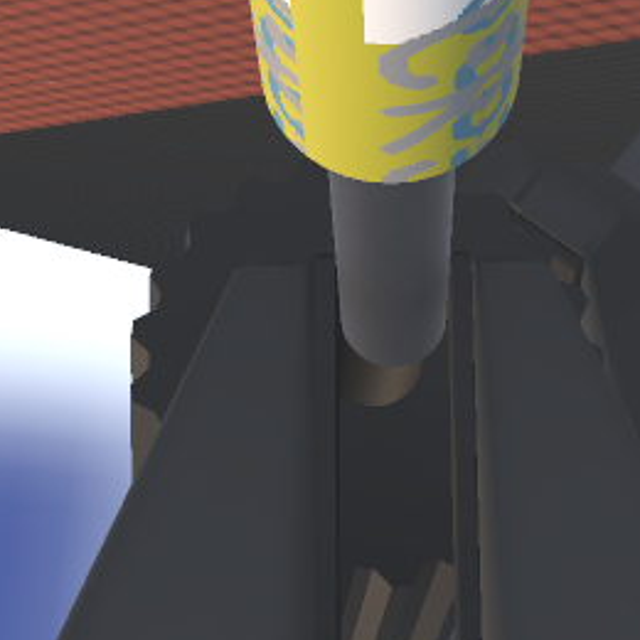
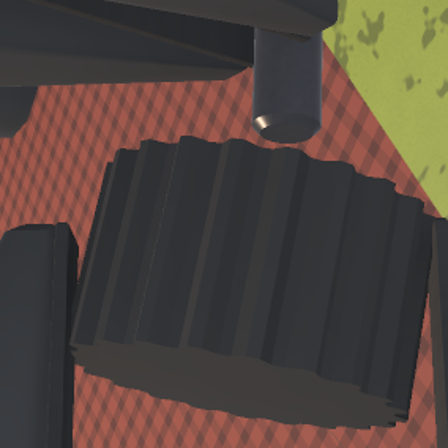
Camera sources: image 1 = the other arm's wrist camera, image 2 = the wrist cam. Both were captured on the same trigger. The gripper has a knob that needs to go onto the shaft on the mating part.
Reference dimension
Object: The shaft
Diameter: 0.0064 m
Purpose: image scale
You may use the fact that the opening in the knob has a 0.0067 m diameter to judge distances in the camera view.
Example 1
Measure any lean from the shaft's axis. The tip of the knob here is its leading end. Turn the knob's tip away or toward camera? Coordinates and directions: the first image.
toward
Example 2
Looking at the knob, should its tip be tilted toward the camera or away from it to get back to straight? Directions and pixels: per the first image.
toward
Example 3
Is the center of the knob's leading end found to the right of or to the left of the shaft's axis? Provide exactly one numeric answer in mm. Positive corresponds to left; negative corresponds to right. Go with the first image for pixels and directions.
1.6
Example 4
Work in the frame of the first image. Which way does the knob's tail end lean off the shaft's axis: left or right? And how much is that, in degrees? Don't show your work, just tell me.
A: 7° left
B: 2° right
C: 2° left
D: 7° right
A
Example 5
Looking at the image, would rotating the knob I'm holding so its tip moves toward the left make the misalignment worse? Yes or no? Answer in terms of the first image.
No
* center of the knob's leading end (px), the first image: (369, 358)
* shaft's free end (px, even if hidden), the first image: (393, 320)
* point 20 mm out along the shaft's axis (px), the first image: (395, 414)
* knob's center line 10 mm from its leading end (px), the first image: (355, 420)
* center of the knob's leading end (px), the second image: (271, 203)
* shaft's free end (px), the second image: (286, 133)
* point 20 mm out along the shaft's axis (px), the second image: (281, 346)
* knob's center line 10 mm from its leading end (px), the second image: (251, 308)
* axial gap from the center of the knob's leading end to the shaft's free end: 6.4 mm
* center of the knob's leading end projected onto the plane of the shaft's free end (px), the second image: (273, 137)
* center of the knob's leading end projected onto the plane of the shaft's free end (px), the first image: (368, 325)
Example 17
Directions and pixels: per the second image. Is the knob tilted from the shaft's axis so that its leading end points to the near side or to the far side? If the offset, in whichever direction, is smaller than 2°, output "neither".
neither
